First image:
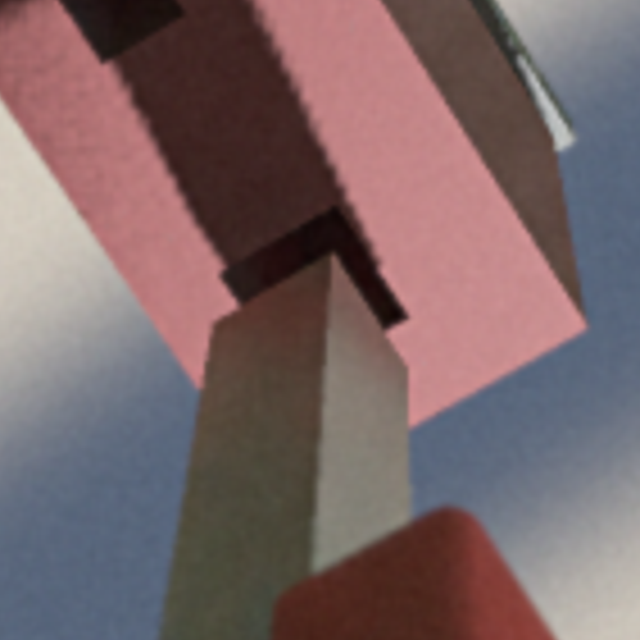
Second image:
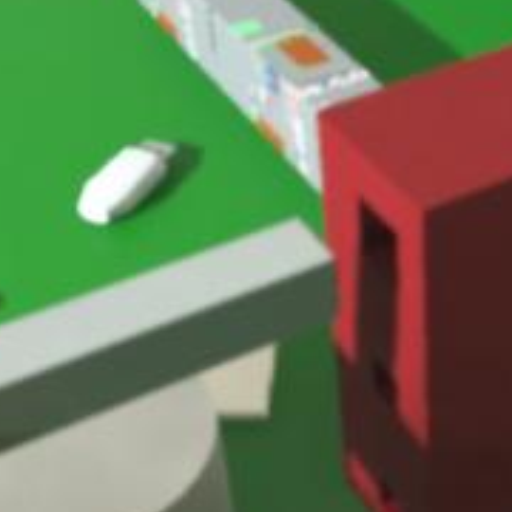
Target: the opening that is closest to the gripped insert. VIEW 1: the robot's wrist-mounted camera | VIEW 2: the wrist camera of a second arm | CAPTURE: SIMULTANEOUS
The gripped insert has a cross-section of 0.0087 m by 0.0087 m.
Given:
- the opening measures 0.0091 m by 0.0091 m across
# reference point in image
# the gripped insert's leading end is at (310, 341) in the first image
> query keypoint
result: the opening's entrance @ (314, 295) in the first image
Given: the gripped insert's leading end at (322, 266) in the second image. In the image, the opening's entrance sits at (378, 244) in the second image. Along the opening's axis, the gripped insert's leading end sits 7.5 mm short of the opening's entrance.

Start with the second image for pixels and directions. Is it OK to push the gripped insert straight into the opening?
Yes. It's lined up and straight, so guide it straight in.
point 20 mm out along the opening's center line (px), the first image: (302, 425)
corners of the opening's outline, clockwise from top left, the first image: (216, 273), (336, 204), (410, 317), (292, 385)
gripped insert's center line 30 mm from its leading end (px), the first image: (292, 570)
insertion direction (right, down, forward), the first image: [0.04, -0.31, 0.95]
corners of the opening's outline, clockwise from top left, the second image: (357, 193), (397, 233), (399, 295), (361, 254)
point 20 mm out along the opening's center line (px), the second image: (222, 305)
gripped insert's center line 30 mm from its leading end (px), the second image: (70, 362)
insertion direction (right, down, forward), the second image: [0.84, -0.35, 0.41]
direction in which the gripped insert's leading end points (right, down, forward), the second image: [0.84, -0.35, 0.41]
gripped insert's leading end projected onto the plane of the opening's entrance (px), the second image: (378, 244)
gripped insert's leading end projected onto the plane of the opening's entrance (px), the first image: (314, 296)
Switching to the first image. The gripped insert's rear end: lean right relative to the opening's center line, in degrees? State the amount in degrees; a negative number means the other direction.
0
